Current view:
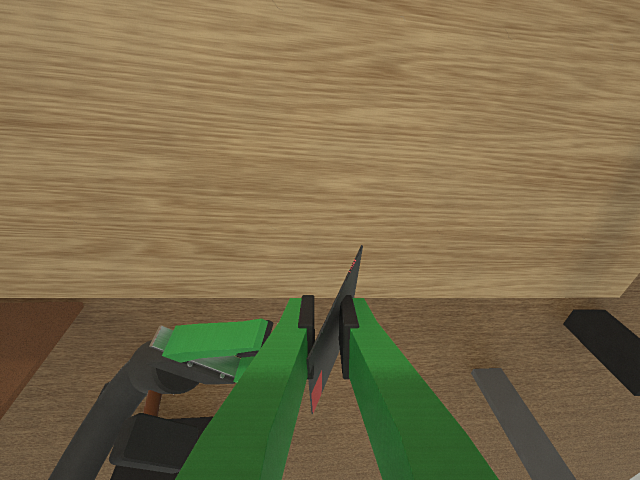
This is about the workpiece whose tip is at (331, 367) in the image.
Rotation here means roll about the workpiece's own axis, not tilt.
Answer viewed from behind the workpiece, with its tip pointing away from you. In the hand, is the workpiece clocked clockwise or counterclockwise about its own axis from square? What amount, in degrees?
Clockwise, 25°
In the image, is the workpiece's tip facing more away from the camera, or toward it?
Away
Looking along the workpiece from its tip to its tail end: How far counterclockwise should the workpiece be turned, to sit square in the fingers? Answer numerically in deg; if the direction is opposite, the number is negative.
-25
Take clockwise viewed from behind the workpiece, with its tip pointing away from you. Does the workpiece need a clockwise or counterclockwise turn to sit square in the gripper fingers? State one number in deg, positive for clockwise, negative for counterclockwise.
-25
